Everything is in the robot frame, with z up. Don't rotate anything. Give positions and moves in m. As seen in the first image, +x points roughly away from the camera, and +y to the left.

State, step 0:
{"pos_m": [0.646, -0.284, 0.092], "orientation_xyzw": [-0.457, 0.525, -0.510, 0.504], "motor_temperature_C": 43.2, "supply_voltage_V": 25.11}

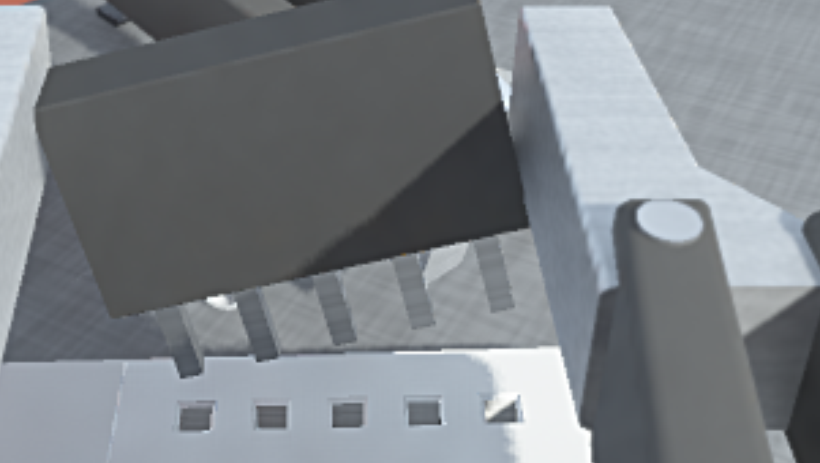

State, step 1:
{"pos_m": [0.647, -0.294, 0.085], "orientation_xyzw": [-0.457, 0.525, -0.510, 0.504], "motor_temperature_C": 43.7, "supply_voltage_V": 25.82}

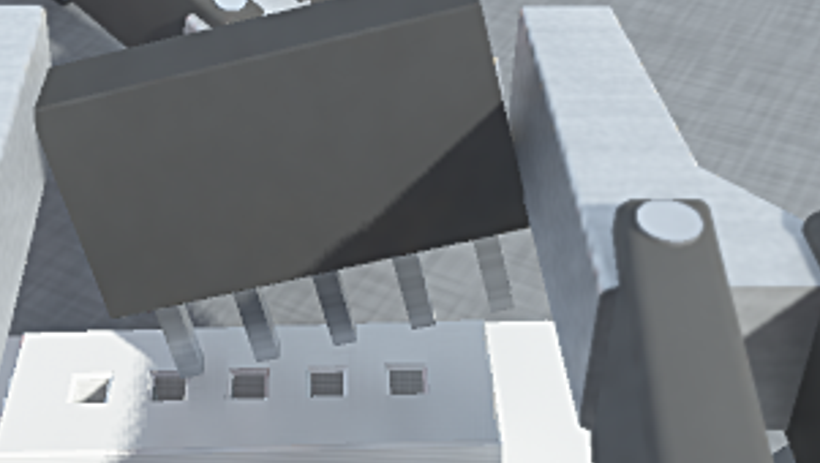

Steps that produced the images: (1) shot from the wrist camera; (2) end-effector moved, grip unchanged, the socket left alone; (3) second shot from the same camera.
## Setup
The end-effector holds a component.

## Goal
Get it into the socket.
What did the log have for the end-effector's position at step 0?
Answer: [0.646, -0.284, 0.092]
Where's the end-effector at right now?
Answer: [0.647, -0.294, 0.085]
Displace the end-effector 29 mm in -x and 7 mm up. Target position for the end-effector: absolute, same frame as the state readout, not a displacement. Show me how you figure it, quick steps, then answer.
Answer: Now at [0.647, -0.294, 0.085]
Move by [-0.029, 0.000, 0.007]
x: 0.647 - 0.029 = 0.618
y: -0.294 + 0.000 = -0.294
z: 0.085 + 0.007 = 0.092
Answer: [0.618, -0.294, 0.092]
